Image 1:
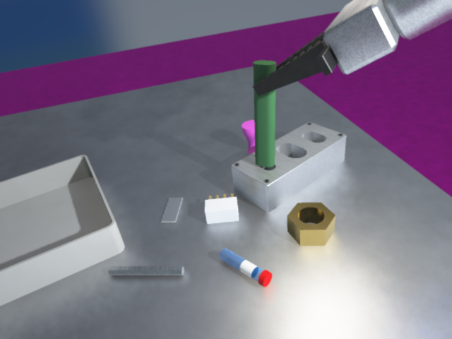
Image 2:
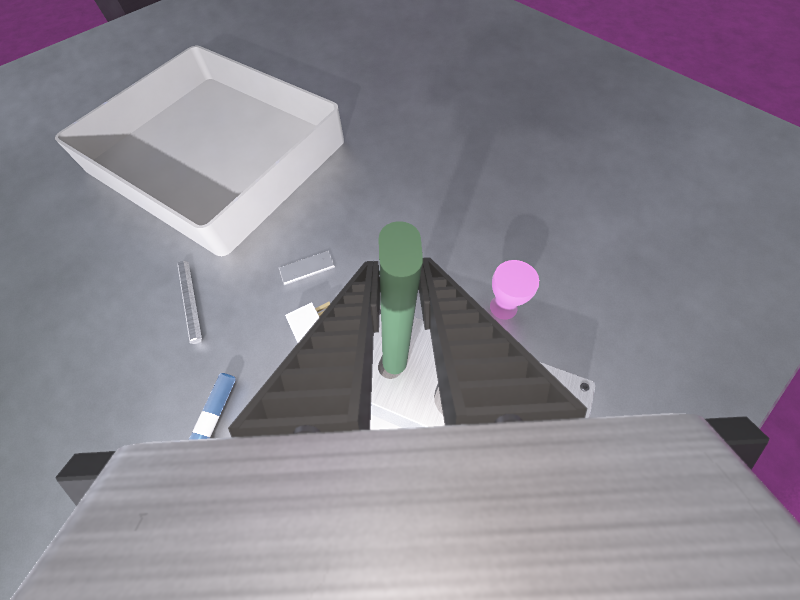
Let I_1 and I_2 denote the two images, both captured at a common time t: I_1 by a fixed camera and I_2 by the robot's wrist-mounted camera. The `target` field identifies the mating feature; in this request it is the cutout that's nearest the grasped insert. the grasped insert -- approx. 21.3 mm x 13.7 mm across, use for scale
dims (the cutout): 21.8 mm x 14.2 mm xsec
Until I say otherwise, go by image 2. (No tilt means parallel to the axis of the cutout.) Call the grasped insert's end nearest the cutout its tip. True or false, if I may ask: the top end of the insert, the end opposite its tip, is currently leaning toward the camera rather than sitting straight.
True

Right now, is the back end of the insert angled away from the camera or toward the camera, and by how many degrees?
Toward the camera, 2 degrees

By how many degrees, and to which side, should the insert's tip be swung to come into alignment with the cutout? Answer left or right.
3 degrees, right

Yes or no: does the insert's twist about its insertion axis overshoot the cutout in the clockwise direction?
No

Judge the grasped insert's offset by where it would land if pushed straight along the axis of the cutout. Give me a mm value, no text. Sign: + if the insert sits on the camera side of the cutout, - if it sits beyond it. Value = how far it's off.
-2.0

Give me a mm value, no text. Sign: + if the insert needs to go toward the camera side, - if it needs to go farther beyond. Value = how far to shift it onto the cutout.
2.0

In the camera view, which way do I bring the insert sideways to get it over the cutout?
To the left

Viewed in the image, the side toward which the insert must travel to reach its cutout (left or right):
Left

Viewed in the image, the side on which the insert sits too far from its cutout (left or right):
Right
